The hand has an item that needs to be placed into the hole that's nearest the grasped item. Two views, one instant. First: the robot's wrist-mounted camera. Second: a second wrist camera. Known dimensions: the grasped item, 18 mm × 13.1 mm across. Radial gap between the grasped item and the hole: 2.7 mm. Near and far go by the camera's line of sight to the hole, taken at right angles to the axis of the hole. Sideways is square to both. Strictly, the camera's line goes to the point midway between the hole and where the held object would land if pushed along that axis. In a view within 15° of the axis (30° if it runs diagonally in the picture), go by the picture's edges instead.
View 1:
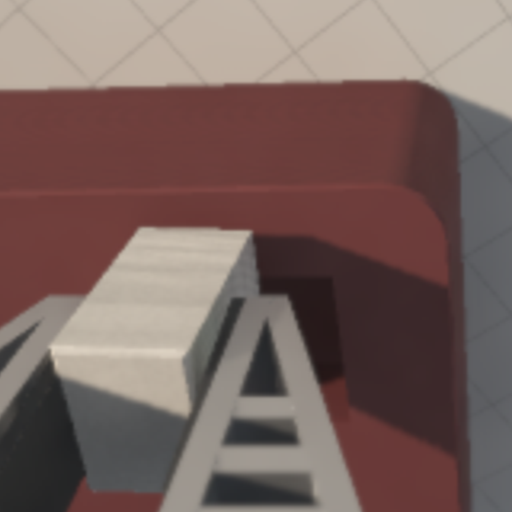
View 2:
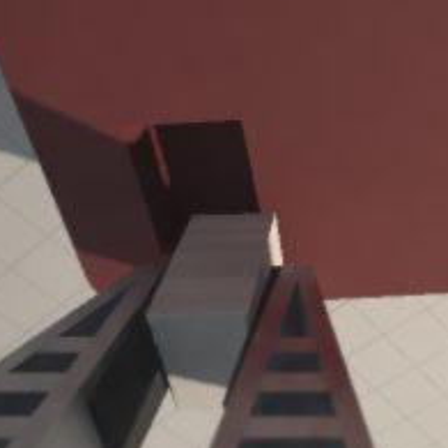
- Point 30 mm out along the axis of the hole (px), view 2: [136, 305]
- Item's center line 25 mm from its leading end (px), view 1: [135, 424]
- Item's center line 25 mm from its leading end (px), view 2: [210, 364]
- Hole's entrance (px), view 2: [199, 190]
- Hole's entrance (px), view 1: [272, 353]
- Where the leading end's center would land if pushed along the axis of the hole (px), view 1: [214, 279]
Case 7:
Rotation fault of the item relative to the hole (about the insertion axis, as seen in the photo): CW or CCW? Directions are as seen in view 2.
CW
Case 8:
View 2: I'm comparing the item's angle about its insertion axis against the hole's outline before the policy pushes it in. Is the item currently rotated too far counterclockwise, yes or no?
No.
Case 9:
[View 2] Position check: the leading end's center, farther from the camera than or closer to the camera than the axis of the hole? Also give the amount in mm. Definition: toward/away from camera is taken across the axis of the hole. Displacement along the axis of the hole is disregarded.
Farther, 6.8 mm
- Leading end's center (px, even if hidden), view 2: [243, 258]
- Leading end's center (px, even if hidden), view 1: [207, 293]
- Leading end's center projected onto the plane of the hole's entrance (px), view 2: [247, 248]
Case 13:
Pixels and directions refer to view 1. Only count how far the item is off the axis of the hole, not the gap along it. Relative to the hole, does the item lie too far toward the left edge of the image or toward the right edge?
It lies too far toward the left edge.
